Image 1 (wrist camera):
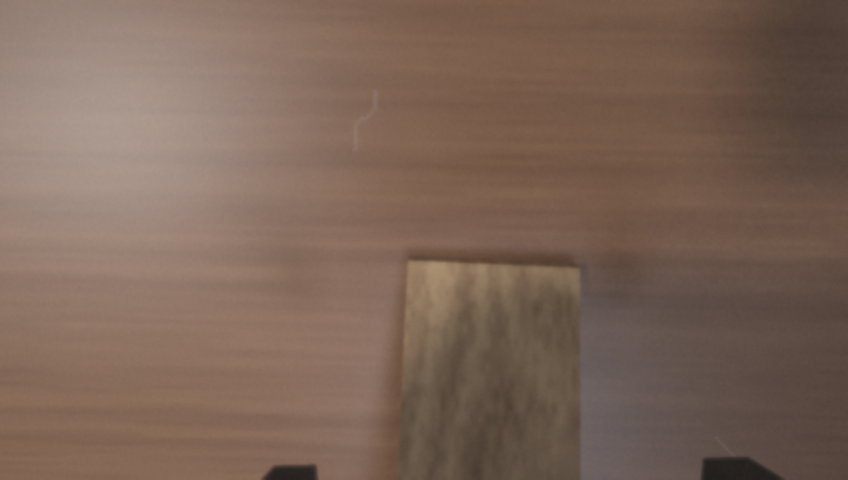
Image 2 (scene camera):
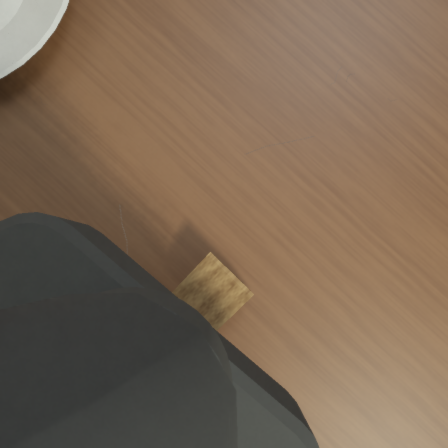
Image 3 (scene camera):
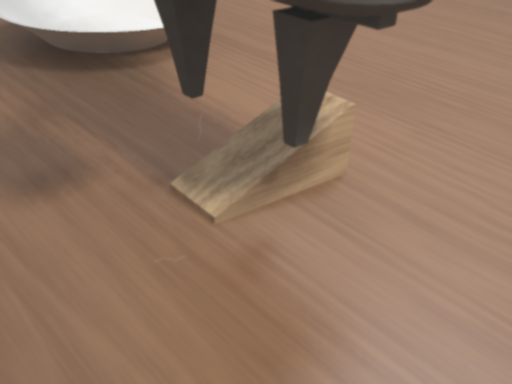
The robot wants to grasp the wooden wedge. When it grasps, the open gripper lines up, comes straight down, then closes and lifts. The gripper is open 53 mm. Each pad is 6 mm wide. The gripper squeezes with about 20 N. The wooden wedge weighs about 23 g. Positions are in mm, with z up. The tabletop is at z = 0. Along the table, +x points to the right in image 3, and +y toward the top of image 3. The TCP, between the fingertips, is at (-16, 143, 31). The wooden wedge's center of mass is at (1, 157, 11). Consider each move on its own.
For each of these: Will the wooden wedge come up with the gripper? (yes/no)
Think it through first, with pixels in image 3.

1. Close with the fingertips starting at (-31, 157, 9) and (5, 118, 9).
Open fingertips: (204, 153) and (295, 205)
Their height above the table: 9 mm
Way in: clear.
The fingers overlap it by 5 mm from their tips.
Width at the pads: 30 mm
Once gripped, the pads press on it head-on.
Weight: about 23 g
Center of mass: (280, 151), 23 mm horizontally from the middle of where it's gripped
The pads can hold that.
Answer: yes

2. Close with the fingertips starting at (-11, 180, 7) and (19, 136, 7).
Open fingertips: (250, 136) and (326, 186)
Their height above the table: 7 mm
Way in: clear.
The fingers overlap it by 18 mm from their tips.
Width at the pads: 31 mm
Once gripped, the pads press on it head-on.
Weight: about 23 g
Center of mass: (280, 151), 3 mm horizontally from the middle of where it's gripped
The pads can hold that.
Answer: yes

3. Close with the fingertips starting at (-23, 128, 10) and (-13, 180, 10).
Open fingertips: (219, 185) and (248, 129)
Their height above the table: 10 mm
Way in: clear.
The fingers overlap it by 9 mm from their tips.
They meet a corner or a slope.
That's too steep for friction to hold.
Answer: no

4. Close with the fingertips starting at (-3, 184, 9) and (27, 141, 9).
Open fingertips: (270, 127) and (347, 175)
Their height above the table: 9 mm
Way in: clear.
The fingers overlap it by 20 mm from their tips.
Width at the pads: 30 mm
Once gripped, the pads press on it head-on.
Weight: about 23 g
Center of mass: (280, 151), 13 mm horizontally from the middle of where it's gripped
The pads can hold that.
Answer: yes

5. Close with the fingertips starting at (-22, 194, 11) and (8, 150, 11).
Open fingertips: (228, 114) and (297, 158)
Their height above the table: 11 mm
Way in: a finger hits the wooden wedge at (304, 130).
Answer: no

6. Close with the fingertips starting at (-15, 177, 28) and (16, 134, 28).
Open fingertips: (244, 93) and (325, 138)
Their height above the table: 28 mm
Way in: clear.
Between the pads: nothing. They close 5 mm short of it.
Answer: no

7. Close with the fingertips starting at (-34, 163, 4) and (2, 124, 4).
Open fingertips: (197, 156) and (284, 206)
Their height above the table: 4 mm
Way in: clear.
The fingers overlap it by 10 mm from their tips.
Width at the pads: 31 mm
Once gripped, the pads press on it about 5° from head-on.
Weight: about 23 g
Center of mass: (280, 151), 22 mm horizontally from the middle of where it's gripped
The pads can hold that.
Answer: yes

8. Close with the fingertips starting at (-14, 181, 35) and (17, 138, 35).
Open fingertips: (246, 76) and (330, 117)
Their height above the table: 35 mm
Way in: clear.
Between the pads: nothing. They close 11 mm short of it.
Answer: no
